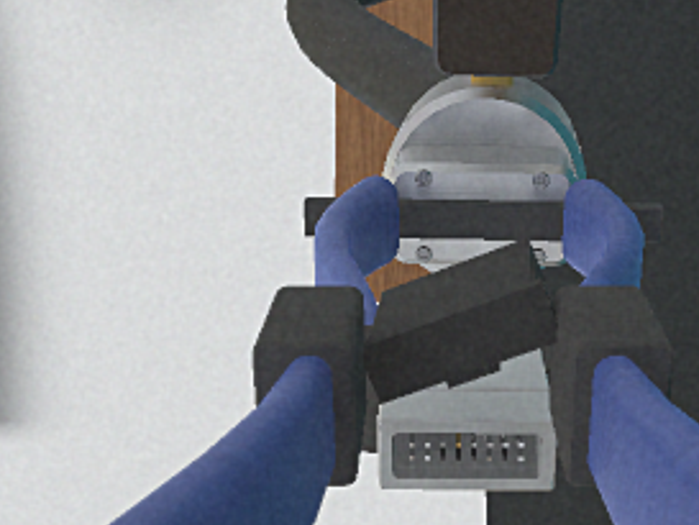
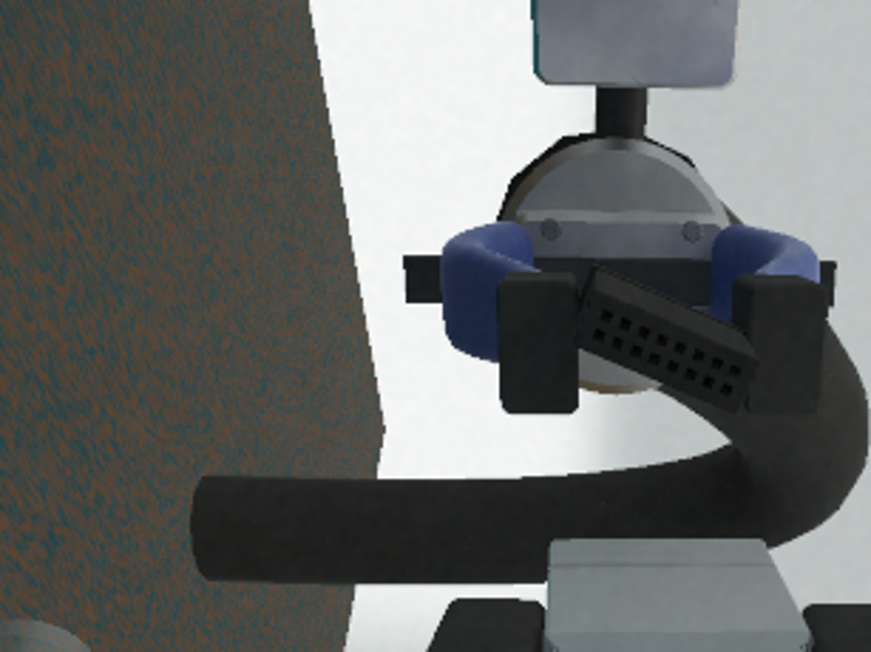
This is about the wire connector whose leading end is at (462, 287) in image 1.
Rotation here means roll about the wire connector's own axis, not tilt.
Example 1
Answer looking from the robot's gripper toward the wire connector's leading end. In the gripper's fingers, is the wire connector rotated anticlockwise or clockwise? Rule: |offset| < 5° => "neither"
anticlockwise
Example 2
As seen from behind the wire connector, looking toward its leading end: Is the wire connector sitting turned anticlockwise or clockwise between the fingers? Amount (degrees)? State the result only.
anticlockwise, 22°
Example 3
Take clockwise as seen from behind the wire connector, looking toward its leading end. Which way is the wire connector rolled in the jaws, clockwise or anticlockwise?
anticlockwise
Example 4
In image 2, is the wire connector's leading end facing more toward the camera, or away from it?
toward
